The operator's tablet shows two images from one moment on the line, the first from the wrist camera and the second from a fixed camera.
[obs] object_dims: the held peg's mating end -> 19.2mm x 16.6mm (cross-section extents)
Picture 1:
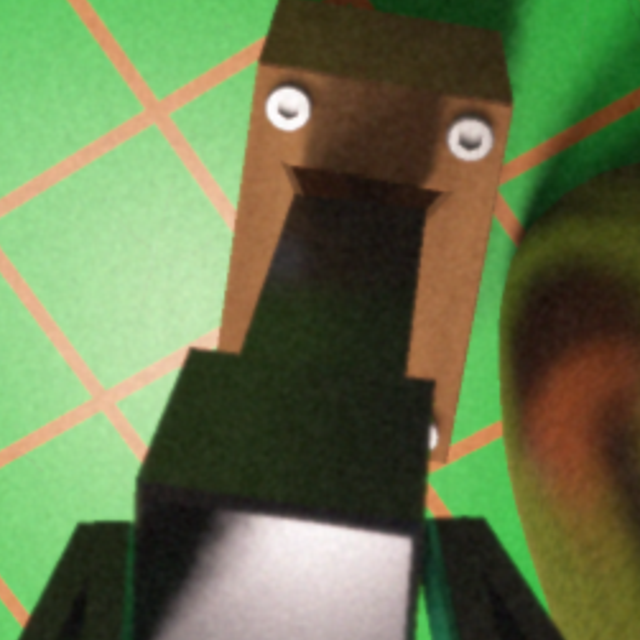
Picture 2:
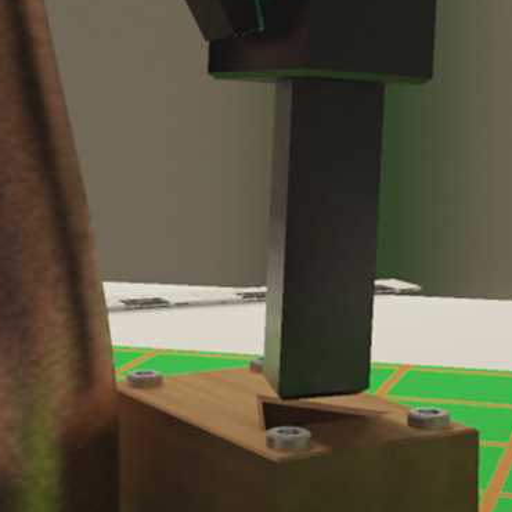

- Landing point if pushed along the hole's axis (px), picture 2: (302, 412)
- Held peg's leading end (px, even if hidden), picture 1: (358, 232)
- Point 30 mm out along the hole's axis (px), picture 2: (303, 232)
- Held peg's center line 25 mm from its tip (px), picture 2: (309, 242)
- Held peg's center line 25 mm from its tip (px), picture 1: (337, 328)
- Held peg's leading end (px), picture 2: (302, 393)
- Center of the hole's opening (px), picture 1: (359, 221)

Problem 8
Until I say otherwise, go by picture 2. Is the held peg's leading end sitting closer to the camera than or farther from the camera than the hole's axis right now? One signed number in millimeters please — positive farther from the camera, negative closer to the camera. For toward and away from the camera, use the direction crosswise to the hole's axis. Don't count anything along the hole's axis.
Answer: 0
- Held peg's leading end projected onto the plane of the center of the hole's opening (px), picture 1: (359, 222)
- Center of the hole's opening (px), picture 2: (303, 412)

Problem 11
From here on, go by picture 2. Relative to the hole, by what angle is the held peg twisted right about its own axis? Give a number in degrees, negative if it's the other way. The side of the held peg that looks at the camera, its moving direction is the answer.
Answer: 5.5

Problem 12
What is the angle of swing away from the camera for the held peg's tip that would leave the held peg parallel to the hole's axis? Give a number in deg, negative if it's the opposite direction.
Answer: 2.6

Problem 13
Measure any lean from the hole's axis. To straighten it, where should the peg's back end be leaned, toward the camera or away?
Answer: It should be leaned toward the camera.
